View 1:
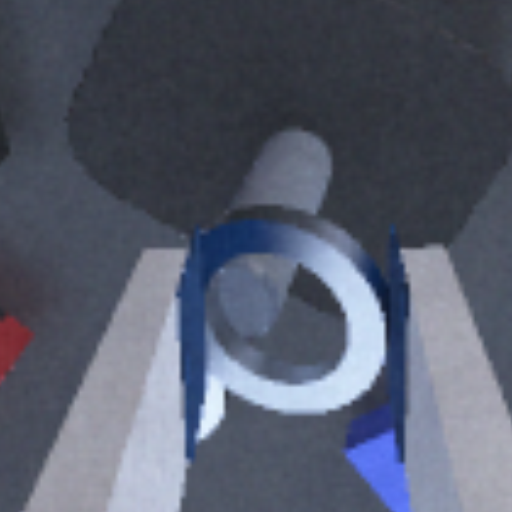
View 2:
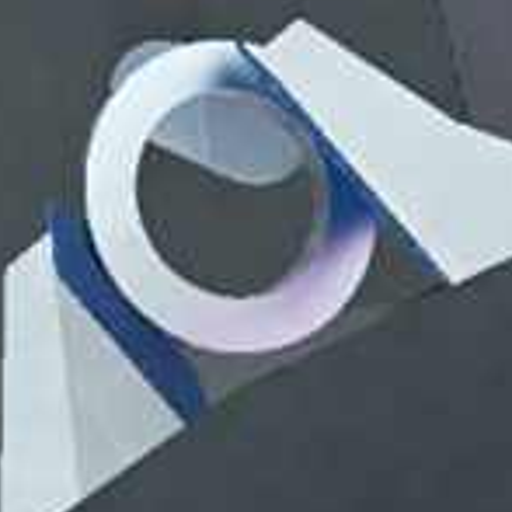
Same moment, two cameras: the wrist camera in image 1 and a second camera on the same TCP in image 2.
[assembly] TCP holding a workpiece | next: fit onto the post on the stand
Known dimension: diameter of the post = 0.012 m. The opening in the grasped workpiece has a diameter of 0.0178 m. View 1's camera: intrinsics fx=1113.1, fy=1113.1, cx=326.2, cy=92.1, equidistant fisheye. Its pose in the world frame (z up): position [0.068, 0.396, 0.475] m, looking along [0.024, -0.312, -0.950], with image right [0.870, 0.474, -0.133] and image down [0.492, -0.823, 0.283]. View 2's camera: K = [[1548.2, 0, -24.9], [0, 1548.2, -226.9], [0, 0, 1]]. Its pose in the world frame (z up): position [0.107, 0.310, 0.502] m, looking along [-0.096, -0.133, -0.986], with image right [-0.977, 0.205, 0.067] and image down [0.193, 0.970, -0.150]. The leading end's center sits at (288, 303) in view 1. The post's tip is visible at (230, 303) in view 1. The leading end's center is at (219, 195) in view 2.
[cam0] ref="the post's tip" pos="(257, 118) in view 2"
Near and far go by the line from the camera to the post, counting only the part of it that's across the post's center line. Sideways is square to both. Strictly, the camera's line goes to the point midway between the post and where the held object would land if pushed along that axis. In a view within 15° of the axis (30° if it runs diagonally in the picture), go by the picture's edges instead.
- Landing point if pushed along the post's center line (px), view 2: (212, 191)
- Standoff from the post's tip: 2.9 mm
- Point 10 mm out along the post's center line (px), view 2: (286, 126)
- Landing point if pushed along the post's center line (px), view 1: (292, 292)
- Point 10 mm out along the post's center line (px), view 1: (212, 343)
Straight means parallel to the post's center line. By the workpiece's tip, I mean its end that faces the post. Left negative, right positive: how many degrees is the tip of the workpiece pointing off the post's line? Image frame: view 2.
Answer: -5°
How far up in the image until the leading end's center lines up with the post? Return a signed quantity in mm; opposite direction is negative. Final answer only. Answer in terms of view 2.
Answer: 6.6
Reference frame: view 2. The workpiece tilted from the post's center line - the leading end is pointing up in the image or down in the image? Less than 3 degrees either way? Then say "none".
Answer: Down
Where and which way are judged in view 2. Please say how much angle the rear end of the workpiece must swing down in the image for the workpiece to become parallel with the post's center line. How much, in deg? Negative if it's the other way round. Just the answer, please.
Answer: 11
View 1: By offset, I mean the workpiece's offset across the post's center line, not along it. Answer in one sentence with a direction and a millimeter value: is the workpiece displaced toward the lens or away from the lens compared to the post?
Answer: It is displaced 4.7 mm toward the lens.
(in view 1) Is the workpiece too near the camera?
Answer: Yes
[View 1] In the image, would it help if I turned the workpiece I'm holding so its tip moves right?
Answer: No
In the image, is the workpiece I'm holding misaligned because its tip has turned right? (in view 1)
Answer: Yes
